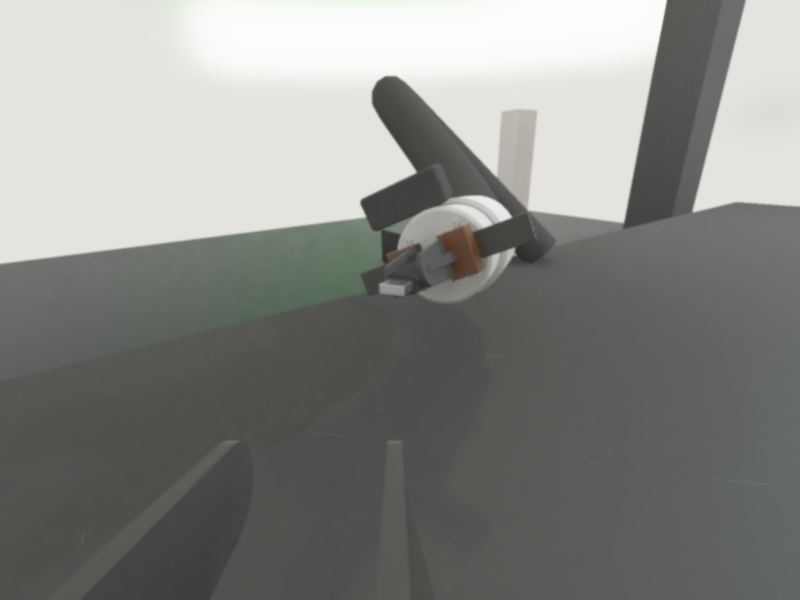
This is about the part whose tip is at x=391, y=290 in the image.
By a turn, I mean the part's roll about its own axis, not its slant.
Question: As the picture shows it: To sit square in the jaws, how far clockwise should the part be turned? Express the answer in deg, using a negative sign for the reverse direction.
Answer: -23.1
